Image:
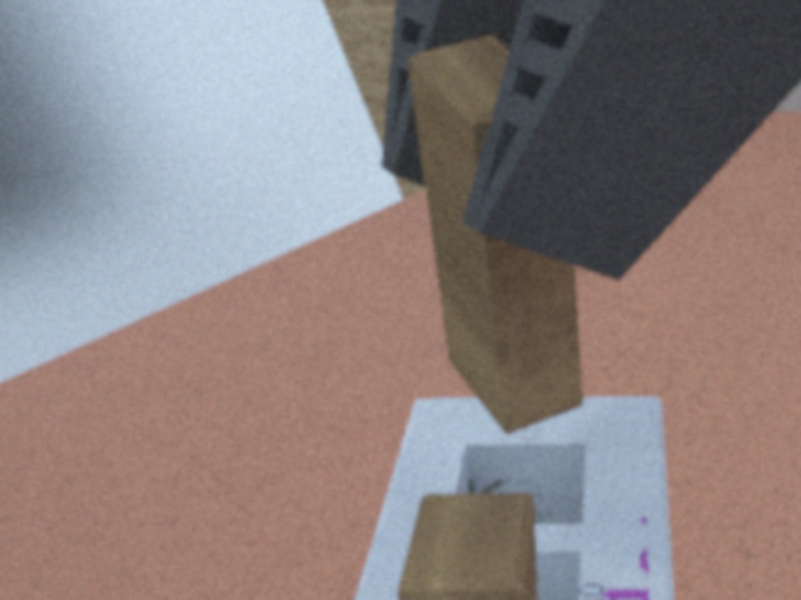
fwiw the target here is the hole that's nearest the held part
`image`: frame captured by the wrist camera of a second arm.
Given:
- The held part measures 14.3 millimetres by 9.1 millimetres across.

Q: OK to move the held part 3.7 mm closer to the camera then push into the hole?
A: Not yet. That move goes the wrong way. Swing the held part's back end 2° right and 16° farther from the camera, pivoting on its tip. Turn it 29° clockwise, as seen from its back end. Shift the held part 3.7 mm farther from the camera. Then slide it straight in.
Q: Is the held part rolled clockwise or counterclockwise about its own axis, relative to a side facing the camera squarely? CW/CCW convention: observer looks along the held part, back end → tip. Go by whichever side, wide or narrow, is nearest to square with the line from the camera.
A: counterclockwise
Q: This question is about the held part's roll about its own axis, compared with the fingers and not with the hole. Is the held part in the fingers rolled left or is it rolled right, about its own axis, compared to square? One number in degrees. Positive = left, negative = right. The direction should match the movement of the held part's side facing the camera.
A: 0
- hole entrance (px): (521, 482)
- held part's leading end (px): (515, 388)
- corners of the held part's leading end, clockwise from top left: (457, 367), (521, 345), (575, 409), (509, 434)
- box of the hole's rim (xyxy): [448, 443, 586, 525]
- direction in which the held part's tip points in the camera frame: [-0.02, 0.76, 0.65]
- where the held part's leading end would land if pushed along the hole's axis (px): (520, 497)
